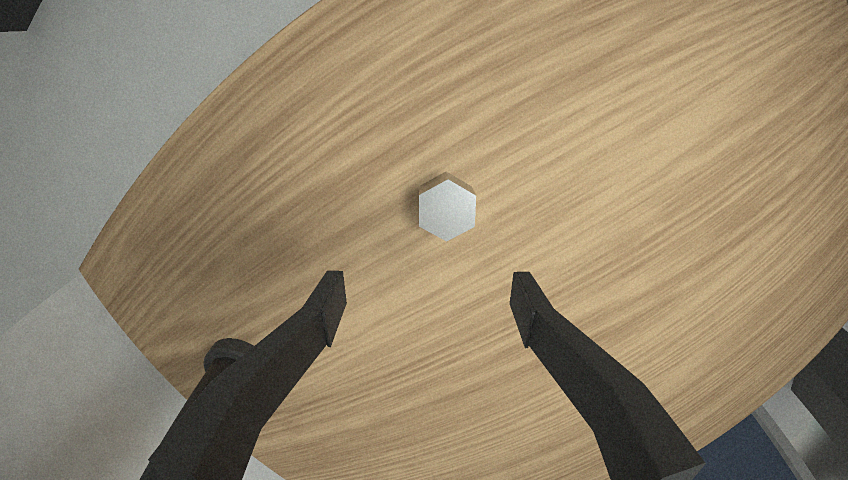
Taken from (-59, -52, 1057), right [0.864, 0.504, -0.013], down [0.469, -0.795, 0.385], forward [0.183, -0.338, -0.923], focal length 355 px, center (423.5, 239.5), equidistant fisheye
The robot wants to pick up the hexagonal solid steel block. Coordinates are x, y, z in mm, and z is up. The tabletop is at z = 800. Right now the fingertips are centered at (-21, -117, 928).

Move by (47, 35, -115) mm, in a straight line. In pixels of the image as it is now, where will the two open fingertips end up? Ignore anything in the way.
(460, 198) and (554, 200)

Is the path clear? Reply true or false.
false

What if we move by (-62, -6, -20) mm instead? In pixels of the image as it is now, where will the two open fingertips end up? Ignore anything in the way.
(240, 215) and (381, 213)

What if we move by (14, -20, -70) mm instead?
(375, 265) and (487, 265)
